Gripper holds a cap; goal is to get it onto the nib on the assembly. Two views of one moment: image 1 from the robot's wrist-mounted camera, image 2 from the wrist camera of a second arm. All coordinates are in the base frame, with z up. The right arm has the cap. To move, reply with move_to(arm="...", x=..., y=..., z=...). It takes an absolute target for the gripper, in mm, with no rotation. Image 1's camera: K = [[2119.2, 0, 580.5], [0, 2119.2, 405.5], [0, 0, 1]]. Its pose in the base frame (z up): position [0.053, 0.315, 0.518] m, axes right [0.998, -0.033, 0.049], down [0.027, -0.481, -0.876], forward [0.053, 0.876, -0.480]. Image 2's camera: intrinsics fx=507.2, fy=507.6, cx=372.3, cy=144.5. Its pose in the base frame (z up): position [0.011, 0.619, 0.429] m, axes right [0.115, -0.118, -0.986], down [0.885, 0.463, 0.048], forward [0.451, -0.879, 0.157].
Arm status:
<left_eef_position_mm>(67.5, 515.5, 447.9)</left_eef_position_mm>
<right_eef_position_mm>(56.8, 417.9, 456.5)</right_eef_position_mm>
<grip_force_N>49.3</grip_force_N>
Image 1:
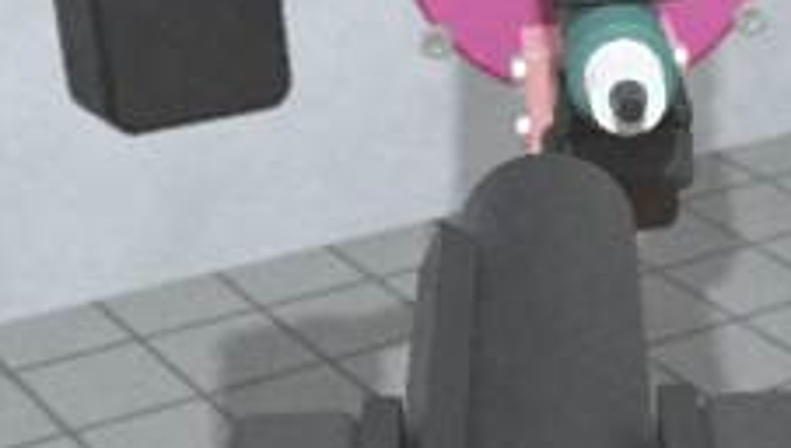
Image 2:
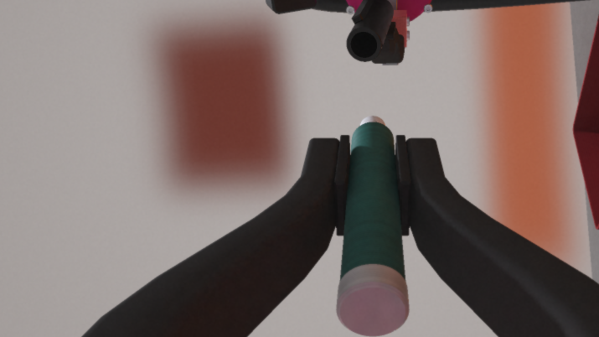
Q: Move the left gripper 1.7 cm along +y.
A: move_to(arm="left", x=67.5, y=532.5, z=447.9)

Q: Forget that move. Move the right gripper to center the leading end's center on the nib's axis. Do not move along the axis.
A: move_to(arm="right", x=65.5, y=417.7, z=454.5)

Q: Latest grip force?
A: 49.3 N
